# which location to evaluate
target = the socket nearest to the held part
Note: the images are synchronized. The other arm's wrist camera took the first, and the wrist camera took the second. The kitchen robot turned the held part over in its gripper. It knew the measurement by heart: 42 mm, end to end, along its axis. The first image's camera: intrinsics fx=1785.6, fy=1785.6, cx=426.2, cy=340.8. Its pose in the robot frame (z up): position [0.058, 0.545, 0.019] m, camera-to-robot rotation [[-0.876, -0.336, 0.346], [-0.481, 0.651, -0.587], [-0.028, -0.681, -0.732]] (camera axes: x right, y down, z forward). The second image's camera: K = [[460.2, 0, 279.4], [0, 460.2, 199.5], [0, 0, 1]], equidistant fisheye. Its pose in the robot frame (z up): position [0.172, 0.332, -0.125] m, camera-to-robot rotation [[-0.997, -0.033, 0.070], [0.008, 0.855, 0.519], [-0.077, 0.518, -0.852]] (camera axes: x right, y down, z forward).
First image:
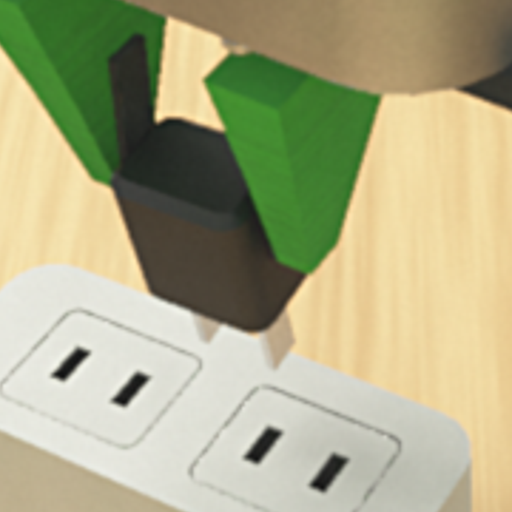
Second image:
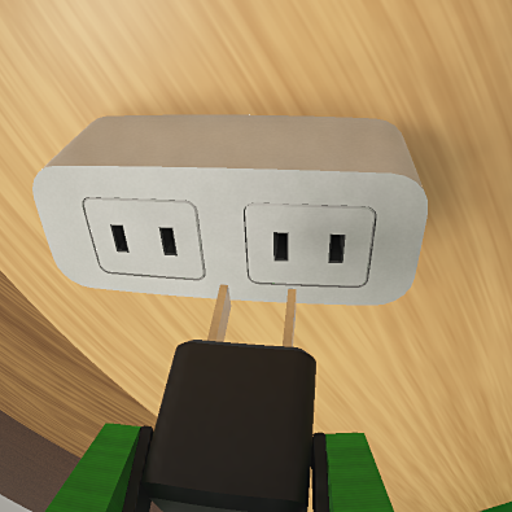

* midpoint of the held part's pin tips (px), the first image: (248, 343)
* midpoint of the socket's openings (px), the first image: (295, 458)
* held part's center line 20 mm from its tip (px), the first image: (224, 263)
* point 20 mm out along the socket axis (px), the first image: (285, 377)
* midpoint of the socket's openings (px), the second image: (308, 248)
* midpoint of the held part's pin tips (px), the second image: (258, 296)
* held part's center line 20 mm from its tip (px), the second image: (244, 388)
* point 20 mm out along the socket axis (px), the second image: (306, 310)
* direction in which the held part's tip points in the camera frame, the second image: [0.09, -0.62, 0.78]
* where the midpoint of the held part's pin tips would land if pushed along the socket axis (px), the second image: (269, 234)
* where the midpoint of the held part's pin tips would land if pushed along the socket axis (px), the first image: (260, 425)
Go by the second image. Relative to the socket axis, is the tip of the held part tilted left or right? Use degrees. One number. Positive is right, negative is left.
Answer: 0
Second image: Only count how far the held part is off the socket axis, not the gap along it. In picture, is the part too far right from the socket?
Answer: No
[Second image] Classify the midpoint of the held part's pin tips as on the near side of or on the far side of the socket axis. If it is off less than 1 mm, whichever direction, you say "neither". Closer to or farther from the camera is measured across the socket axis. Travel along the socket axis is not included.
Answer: near side
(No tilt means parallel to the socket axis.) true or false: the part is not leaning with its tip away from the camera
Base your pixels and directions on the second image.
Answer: true
